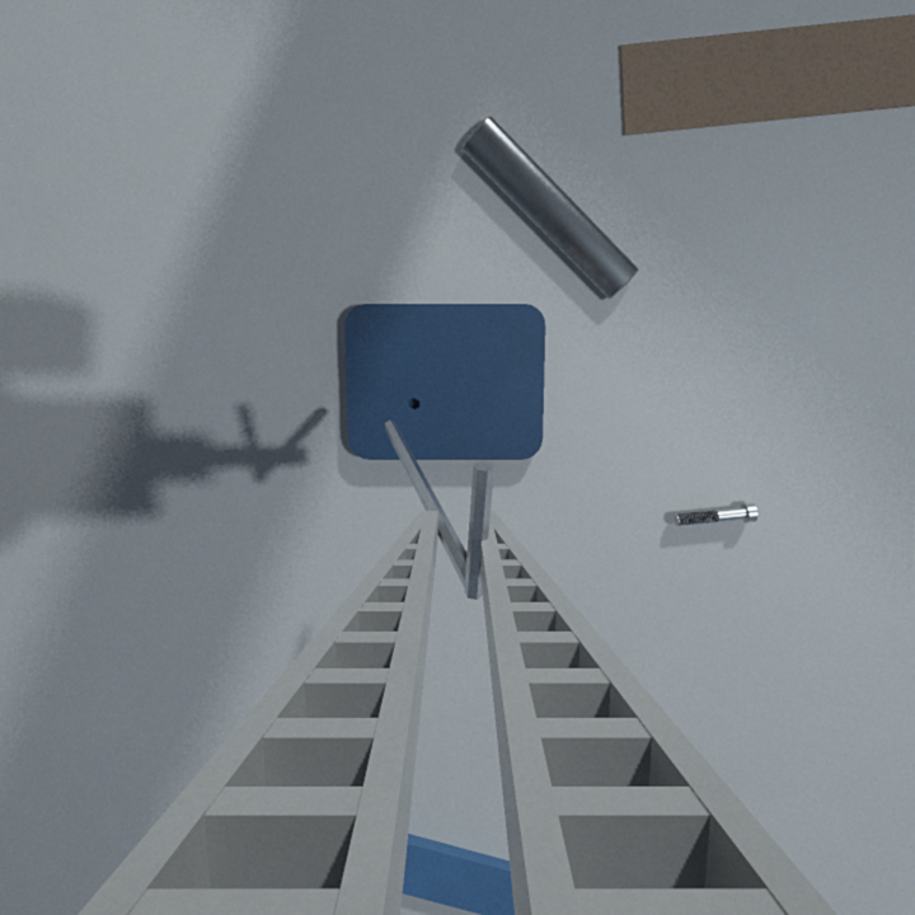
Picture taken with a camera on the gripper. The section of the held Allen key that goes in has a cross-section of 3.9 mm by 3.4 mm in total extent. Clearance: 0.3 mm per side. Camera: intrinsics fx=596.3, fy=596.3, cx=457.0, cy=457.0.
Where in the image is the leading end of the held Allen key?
[390, 425]
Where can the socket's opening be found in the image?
[413, 404]
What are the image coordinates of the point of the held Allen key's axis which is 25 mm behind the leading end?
[409, 462]
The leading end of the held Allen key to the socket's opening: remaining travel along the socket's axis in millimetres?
Hard to tell from nearly end-on: roughly 21 to 45 mm. A side view would settle it.
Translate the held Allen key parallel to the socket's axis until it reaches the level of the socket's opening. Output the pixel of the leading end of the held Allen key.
[401, 413]
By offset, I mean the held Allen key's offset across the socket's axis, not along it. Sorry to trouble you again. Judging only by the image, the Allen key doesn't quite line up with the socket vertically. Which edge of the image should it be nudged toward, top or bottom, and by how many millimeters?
Top, 3.5 mm
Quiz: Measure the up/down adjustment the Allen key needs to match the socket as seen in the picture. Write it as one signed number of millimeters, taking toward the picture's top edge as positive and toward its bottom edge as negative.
+3.5 mm
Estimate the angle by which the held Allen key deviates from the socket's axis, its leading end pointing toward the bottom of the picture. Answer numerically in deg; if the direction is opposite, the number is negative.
-18
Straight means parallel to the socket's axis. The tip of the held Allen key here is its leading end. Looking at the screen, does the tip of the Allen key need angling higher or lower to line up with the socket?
Lower
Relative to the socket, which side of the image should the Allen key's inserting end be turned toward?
Right
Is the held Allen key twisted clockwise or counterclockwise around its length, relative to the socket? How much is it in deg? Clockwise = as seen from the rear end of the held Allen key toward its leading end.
Hard to tell from this view: somewhere between 7° clockwise and 22° counterclockwise. A closer look or another angle would help.
